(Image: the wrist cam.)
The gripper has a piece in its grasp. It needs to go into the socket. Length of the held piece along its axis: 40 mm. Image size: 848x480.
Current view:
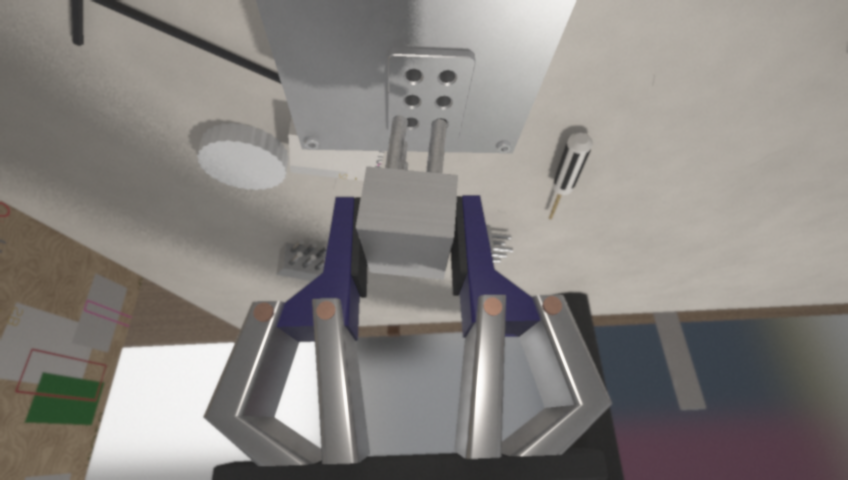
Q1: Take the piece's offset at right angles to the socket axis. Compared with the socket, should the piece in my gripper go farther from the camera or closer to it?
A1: It should go farther from the camera.
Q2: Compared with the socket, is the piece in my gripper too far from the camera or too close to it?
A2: It's too close to the camera.
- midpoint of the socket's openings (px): (427, 102)
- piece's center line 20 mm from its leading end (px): (412, 198)
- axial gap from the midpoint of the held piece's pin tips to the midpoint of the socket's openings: 27 mm
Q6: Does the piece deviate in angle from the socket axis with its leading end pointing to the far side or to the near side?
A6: near side
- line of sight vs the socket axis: 45.6 deg
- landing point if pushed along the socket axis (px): (416, 85)
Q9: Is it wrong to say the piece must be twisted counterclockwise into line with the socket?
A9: Yes
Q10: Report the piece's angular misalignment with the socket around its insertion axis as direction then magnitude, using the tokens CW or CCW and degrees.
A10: CCW 2.4
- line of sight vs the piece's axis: 55.1 deg
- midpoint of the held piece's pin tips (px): (418, 145)
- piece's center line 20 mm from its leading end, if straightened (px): (420, 196)
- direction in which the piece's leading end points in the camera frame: [0.09, -0.92, 0.38]
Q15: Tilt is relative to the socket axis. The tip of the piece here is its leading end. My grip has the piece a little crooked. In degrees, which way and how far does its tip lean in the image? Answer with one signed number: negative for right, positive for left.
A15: -7.3°
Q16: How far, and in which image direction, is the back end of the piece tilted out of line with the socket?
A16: 7.3° to the left
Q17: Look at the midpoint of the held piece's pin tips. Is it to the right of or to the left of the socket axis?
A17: left
